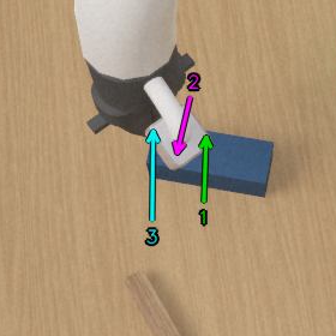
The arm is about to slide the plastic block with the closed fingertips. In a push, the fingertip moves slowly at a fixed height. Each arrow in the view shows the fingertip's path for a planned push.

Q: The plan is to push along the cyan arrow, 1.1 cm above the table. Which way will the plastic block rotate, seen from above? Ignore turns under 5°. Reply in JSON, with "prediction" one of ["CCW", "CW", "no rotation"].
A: {"prediction": "CW"}
